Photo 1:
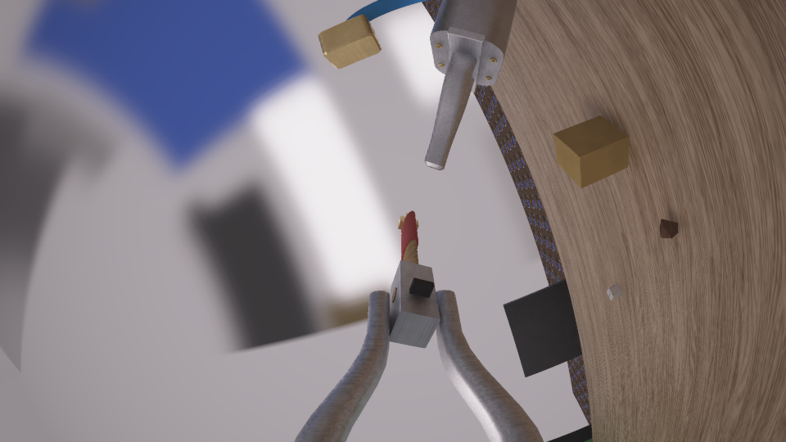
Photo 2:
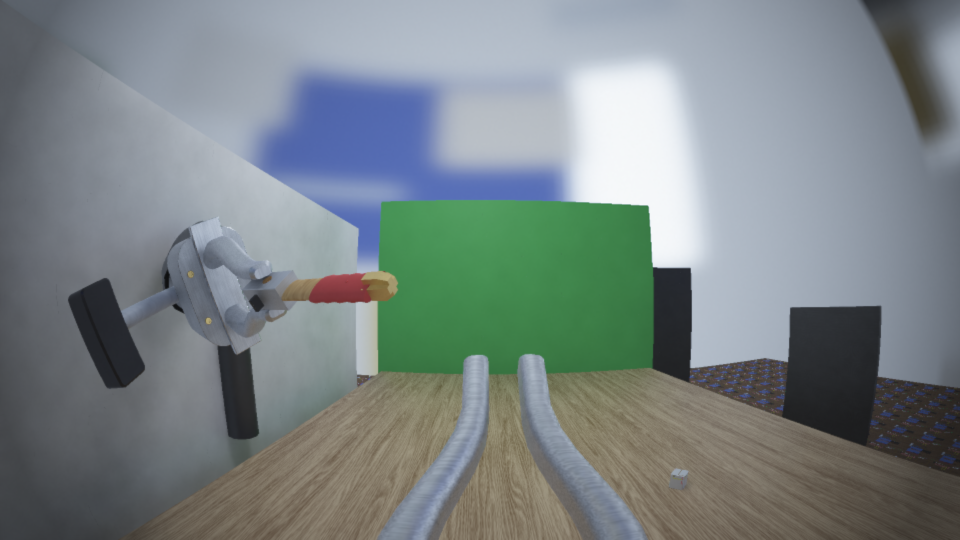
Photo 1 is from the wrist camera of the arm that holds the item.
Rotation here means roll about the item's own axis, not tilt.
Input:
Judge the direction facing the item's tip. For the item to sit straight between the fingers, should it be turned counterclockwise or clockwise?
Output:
Clockwise
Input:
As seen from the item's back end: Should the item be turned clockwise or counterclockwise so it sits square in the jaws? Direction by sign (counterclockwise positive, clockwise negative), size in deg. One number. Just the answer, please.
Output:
16
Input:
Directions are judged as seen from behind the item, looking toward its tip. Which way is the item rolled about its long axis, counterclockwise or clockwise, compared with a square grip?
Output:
Clockwise
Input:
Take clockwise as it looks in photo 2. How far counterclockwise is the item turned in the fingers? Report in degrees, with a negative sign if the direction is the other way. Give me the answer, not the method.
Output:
16
